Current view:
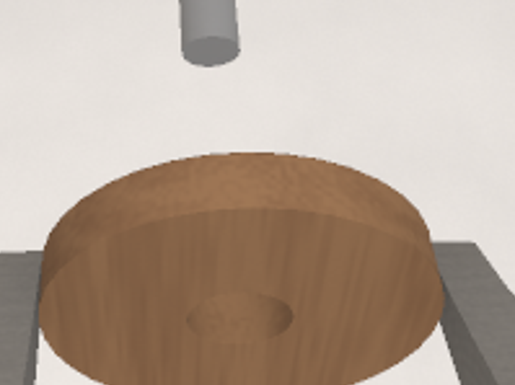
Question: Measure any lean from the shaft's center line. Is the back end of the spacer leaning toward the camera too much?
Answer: Yes

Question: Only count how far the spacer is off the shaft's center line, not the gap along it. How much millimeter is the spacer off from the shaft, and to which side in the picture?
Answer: 1.0 mm to the right
